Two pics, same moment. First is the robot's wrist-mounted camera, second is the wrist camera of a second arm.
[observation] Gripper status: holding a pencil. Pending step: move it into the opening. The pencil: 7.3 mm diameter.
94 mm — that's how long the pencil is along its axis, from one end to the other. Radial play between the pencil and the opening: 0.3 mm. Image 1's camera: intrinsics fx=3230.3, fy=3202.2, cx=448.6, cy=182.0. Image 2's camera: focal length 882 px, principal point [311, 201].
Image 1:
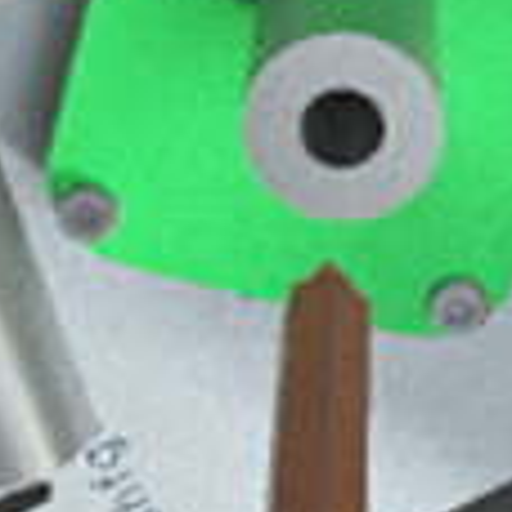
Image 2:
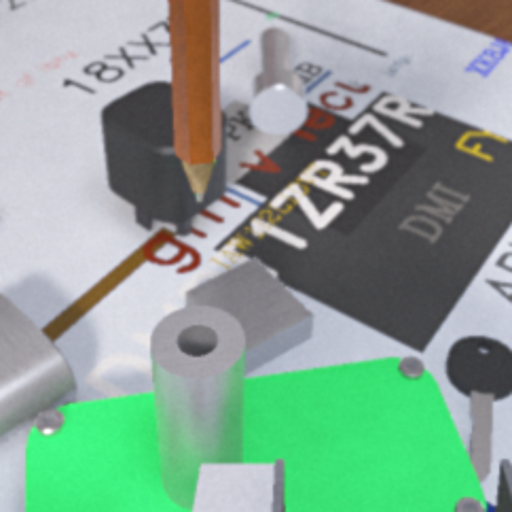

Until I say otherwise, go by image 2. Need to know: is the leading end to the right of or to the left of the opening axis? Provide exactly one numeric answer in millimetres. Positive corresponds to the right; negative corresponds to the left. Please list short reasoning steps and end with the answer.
Leading end at [199, 200], opening at [197, 340]
Gap along the axis ≈ 33.6 mm
Pushed straight in, it lands at [203, 336]
Its miss has a component of 6.0 px to the right
Scale that way ≈ 5.3 px/mm
Offset = 6.0 / 5.3 = 1.1 mm
So: +1.1
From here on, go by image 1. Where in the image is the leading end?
[328, 262]
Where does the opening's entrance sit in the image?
[341, 128]
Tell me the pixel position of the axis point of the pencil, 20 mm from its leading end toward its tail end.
[322, 368]
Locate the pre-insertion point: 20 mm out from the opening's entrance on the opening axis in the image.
[337, 213]
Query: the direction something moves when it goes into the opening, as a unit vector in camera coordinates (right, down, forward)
[-0.01, -0.37, 0.93]
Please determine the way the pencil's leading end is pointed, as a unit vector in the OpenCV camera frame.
[-0.01, -0.37, 0.93]
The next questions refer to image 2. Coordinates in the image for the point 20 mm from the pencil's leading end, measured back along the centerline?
[196, 99]
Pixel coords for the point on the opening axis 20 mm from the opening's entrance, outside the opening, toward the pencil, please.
[195, 264]
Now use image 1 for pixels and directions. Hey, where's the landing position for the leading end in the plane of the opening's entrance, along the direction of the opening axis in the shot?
[336, 113]
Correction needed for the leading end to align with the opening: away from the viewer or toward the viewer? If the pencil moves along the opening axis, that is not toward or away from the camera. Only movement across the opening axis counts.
Away
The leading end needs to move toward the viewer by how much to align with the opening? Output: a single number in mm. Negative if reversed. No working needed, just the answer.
-1.4
